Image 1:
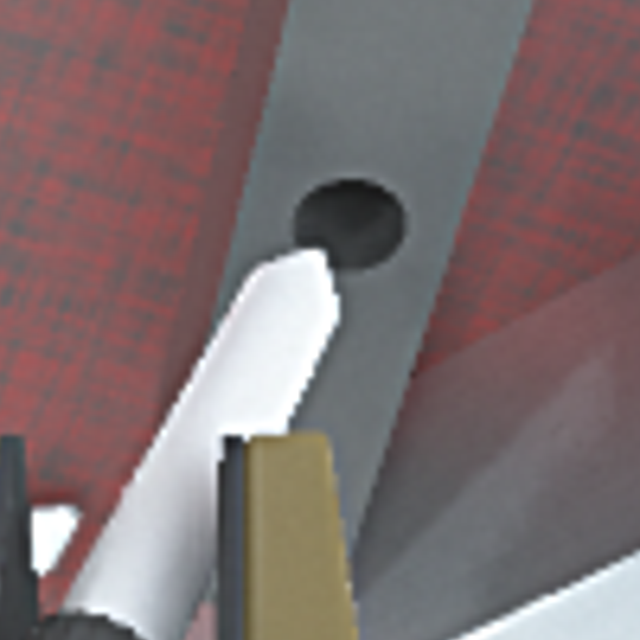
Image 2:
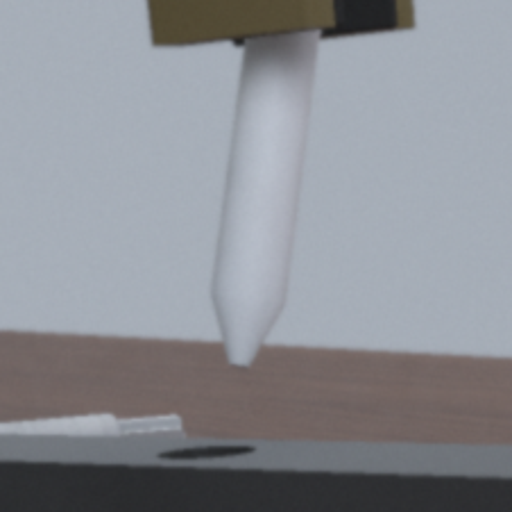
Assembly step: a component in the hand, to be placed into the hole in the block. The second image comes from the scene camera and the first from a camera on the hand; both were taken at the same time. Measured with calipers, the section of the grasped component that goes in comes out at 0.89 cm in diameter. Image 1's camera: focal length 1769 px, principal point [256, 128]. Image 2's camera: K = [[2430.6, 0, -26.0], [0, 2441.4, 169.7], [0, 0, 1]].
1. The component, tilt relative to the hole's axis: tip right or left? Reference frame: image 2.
left
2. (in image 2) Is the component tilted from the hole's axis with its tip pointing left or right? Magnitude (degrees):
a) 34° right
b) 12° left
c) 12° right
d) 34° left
b
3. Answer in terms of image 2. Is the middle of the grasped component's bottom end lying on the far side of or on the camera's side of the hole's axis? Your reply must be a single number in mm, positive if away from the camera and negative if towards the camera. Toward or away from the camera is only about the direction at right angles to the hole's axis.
2
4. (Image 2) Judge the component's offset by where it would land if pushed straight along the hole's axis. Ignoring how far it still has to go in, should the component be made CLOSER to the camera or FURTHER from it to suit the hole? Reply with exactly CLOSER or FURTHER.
CLOSER
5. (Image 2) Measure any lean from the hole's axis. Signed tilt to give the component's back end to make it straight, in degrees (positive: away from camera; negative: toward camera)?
-13°
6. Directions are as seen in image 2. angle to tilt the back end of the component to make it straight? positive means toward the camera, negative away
+13°
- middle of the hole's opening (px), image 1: [349, 226]
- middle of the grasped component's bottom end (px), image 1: [313, 258]
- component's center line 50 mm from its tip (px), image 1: [129, 610]
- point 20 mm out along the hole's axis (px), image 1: [359, 354]
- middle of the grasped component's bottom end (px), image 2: [239, 366]
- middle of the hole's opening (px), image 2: [206, 452]
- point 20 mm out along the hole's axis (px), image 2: [192, 281]
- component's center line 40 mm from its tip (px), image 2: [282, 40]
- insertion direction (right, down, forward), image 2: [0.08, 1.00, 0.00]
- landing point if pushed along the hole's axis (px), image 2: [245, 447]
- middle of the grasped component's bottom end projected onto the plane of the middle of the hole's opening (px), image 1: [310, 201]
